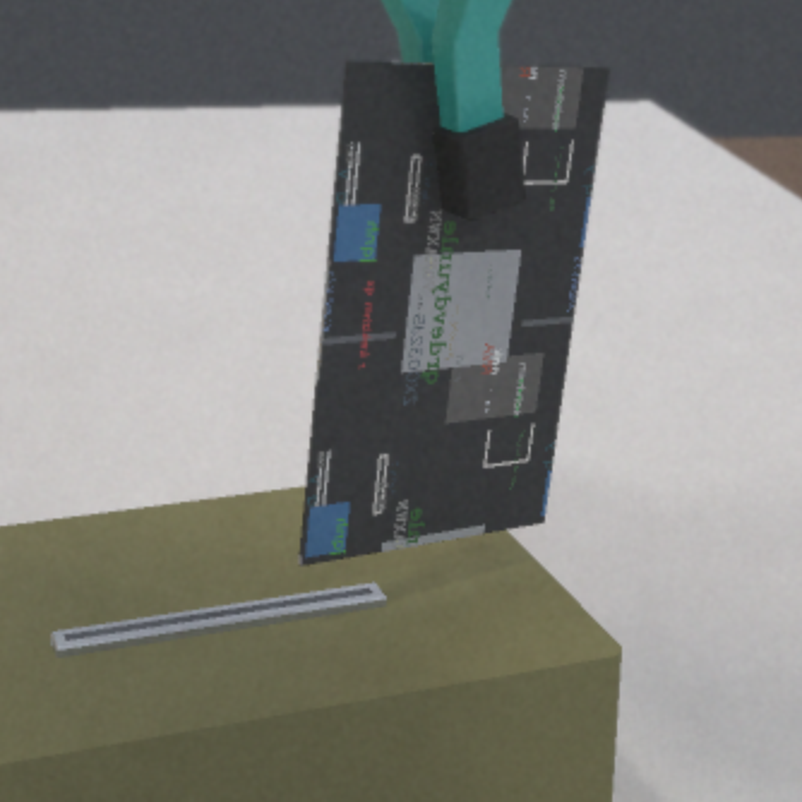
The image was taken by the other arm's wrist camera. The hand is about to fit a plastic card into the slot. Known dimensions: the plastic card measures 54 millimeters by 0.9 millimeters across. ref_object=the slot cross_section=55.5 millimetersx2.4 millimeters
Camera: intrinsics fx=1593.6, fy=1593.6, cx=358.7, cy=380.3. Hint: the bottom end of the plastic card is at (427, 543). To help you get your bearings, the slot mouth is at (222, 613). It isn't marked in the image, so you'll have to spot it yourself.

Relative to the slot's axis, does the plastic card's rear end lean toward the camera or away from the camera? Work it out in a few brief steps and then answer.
Bottom at (427, 543)
50 mm back along its center line: (459, 275)
If it were straight, that would be at (431, 277)
The difference has a component of 2.6 px away from the camera
At about 1.68 px/mm, that's 2.6 / 1.68 = 1.5 mm
Its rear end leans asin(1.5 / 50) = 2° that way, so its bottom points toward the camera
Answer: Away

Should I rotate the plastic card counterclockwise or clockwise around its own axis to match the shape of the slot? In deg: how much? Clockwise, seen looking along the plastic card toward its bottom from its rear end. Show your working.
Across its bottom, its midline runs from (306, 564) to (537, 523)
Matched to the slot, that would run from (291, 549) to (555, 537)
So it's rolled about 14° counterclockwise
Answer: 14° clockwise

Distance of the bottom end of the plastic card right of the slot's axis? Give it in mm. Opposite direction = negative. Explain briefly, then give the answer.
Bottom at (427, 543), slot at (222, 613)
Gap along the axis ≈ 8.5 mm
Pushed straight in, it lands at (426, 585)
Its miss has a component of 204.1 px right
Scale that way ≈ 5.57 px/mm
Offset = 204.1 / 5.57 = 36.6 mm
Answer: +36.6

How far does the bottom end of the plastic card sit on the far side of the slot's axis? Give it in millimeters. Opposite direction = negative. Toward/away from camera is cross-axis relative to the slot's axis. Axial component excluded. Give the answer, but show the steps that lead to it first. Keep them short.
Bottom at (427, 543), slot at (222, 613)
Gap along the axis ≈ 8.5 mm
Pushed straight in, it lands at (426, 585)
Its miss has a component of 26.1 px away from the camera
Scale that way ≈ 2.6 px/mm
Offset = 26.1 / 2.6 = 10.0 mm
Answer: +10.0

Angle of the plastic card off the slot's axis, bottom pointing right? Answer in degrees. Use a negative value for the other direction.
-6

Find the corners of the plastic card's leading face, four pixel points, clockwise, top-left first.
(305, 563), (535, 522), (538, 524), (307, 565)

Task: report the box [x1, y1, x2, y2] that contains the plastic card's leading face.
[305, 522, 538, 565]

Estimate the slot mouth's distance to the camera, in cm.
28.5 cm

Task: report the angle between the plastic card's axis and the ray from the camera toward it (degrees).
67

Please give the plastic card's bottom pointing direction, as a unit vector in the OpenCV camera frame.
[-0.10, 0.95, 0.31]
